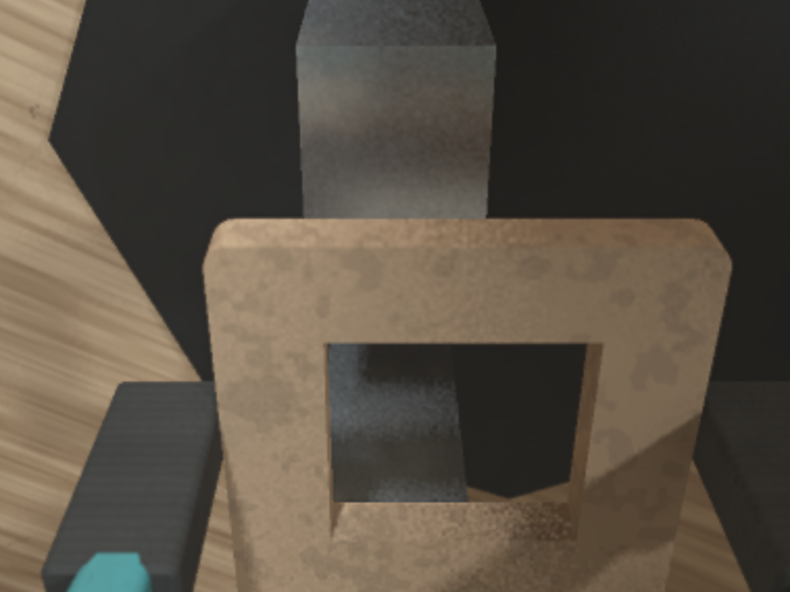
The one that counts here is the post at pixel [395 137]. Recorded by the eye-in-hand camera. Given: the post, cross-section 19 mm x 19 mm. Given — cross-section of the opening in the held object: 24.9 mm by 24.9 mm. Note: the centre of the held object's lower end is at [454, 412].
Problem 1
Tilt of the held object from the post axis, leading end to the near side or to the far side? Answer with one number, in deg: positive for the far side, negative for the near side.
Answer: 0.0
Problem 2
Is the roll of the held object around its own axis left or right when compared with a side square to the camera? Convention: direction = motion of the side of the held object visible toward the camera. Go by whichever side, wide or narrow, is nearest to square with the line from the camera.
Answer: Right
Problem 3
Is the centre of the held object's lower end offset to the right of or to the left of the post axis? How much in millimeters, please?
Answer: Right, 4 mm
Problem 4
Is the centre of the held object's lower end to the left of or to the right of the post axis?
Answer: Right
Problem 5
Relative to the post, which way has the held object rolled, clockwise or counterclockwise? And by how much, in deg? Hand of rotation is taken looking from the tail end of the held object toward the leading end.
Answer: 0.0°
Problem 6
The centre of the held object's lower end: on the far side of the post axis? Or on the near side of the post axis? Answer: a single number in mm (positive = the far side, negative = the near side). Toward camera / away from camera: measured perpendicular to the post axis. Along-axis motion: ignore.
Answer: 25
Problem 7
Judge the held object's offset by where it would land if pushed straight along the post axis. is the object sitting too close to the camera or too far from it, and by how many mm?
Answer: too far from the camera, 25 mm
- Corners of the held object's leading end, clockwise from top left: [211, 217], [715, 217], [648, 567], [245, 567]
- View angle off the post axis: 24.5°
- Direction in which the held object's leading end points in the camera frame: [0.00, -0.44, 0.90]
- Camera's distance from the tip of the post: 8.8 cm
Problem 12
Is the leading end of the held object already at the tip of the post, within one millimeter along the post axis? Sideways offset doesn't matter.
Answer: No
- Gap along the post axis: 12 mm
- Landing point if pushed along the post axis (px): [446, 339]
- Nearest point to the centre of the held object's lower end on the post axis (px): [397, 192]
